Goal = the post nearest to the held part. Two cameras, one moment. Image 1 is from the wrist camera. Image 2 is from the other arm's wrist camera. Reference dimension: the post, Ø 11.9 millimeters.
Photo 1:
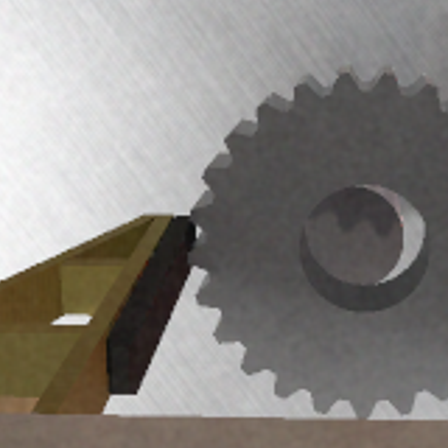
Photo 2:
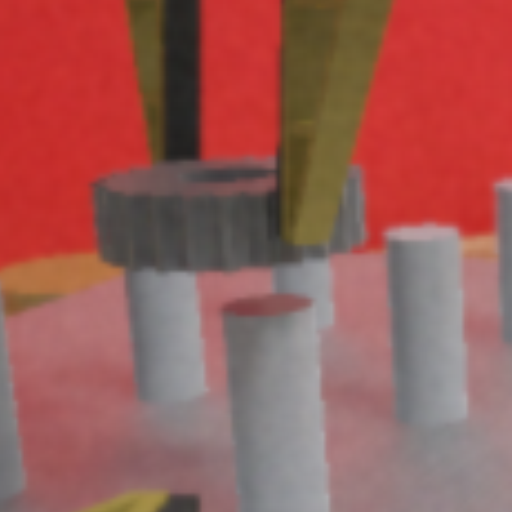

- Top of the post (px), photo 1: [349, 238]
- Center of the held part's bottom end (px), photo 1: [364, 226]
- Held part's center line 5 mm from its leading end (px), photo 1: [364, 238]
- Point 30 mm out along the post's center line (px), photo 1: [344, 327]
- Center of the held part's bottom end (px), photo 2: [234, 245]
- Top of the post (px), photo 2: [267, 304]
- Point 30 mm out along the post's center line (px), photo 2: [249, 67]
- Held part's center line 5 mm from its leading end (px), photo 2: [231, 206]
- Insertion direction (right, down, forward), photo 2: [0.02, 0.96, 0.27]
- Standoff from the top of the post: 7.9 mm
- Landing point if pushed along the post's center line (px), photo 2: [239, 306]
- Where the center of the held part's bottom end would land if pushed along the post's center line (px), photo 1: [364, 209]

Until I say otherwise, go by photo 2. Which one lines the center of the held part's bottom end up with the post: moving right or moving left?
Right

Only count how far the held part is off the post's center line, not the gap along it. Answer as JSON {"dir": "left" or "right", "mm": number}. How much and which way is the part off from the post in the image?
{"dir": "left", "mm": 3.6}

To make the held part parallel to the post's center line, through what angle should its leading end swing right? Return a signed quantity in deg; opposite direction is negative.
0

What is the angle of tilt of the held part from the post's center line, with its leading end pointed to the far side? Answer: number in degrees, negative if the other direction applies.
0

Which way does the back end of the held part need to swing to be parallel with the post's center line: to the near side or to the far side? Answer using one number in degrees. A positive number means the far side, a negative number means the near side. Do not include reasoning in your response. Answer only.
0
